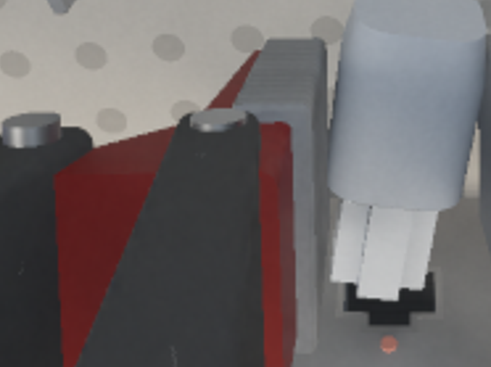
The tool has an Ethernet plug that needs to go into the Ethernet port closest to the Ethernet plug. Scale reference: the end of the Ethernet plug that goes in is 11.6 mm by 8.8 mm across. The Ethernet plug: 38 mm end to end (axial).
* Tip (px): [376, 267]
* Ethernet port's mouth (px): [389, 291]
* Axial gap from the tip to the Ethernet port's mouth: 0.55 cm
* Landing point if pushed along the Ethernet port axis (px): [376, 299]
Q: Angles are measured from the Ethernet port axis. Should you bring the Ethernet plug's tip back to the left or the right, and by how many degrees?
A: The right, 9°
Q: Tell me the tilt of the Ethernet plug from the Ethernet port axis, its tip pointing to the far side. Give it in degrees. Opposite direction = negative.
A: -3
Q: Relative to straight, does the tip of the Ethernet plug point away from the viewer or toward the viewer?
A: toward
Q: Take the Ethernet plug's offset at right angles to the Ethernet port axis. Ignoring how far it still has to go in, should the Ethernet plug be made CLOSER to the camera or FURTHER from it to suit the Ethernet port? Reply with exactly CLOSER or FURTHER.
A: FURTHER
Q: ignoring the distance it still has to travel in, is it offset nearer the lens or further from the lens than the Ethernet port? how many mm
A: nearer the lens, 1.2 mm
